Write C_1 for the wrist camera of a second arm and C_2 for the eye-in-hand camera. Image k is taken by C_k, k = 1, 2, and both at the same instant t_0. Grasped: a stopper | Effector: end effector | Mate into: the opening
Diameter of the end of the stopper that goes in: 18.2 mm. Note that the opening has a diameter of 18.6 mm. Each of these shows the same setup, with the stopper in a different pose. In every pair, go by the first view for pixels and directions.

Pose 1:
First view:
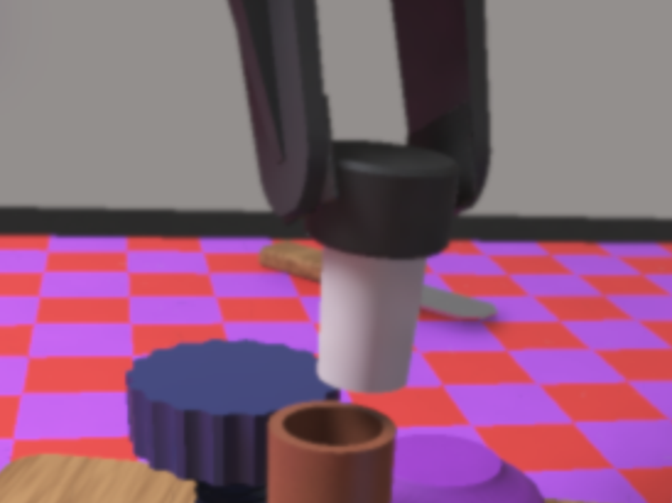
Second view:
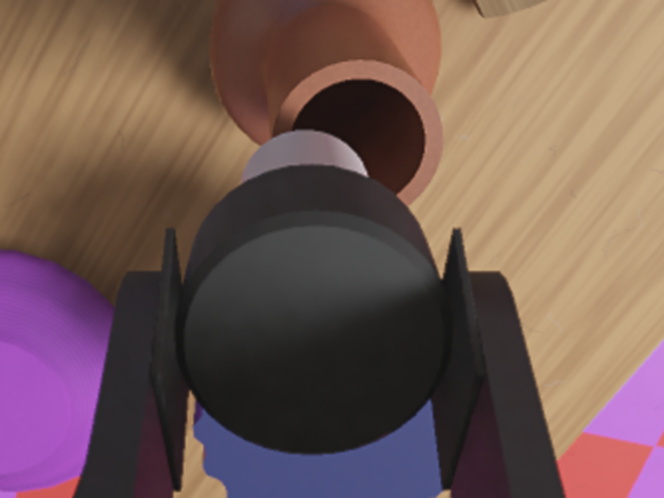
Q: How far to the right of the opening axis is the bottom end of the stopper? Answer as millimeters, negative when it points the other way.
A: 5
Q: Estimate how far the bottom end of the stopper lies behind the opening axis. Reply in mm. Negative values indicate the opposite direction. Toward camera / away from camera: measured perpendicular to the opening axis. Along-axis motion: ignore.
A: 7
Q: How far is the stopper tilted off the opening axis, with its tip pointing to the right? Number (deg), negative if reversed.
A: -2
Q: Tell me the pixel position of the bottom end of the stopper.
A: (362,376)

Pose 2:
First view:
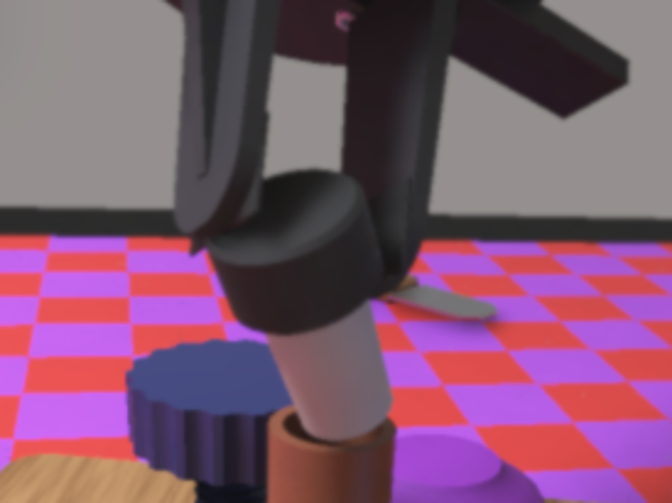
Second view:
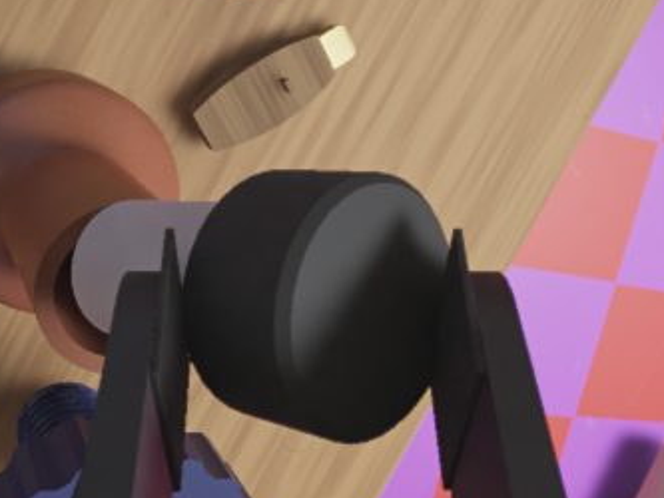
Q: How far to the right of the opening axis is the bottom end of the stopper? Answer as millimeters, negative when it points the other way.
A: 2
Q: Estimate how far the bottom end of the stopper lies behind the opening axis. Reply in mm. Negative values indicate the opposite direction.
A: -4
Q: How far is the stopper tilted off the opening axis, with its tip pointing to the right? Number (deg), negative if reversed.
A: 17
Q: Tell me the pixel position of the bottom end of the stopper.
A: (347,407)

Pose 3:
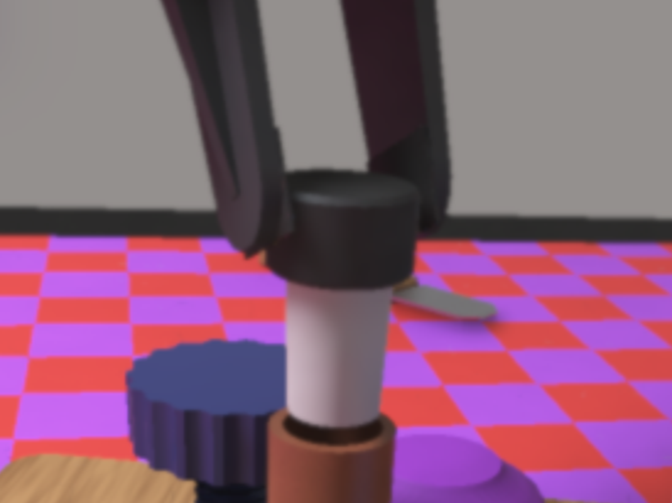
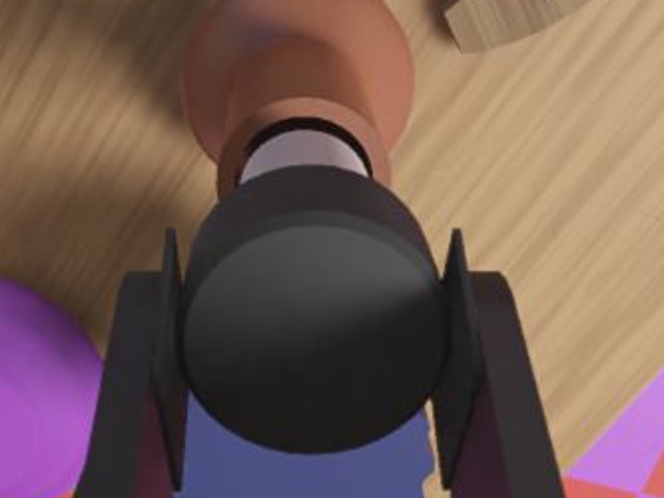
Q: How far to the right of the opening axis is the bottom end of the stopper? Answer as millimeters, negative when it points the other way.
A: 0
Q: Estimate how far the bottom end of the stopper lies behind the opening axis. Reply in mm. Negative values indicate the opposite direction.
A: 0
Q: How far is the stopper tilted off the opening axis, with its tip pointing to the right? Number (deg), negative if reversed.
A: 0
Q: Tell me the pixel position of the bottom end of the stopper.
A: (333,408)

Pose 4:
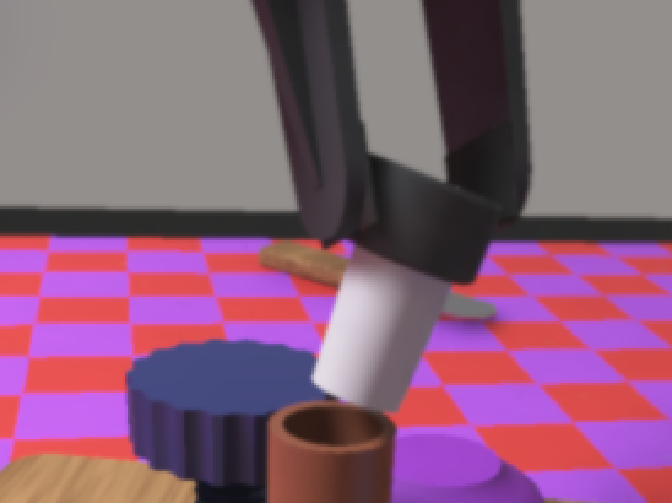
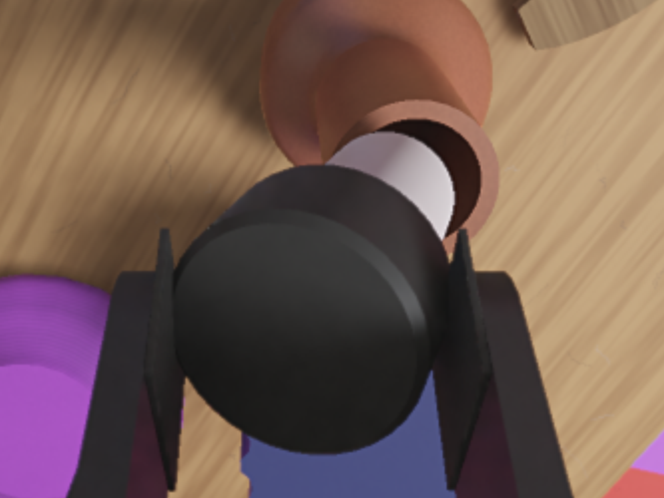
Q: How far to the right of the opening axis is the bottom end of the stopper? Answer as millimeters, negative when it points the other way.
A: 4
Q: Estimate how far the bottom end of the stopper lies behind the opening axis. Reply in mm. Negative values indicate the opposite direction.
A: 1
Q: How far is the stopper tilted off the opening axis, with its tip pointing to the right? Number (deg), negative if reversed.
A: -17
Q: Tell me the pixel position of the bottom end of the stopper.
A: (356,394)
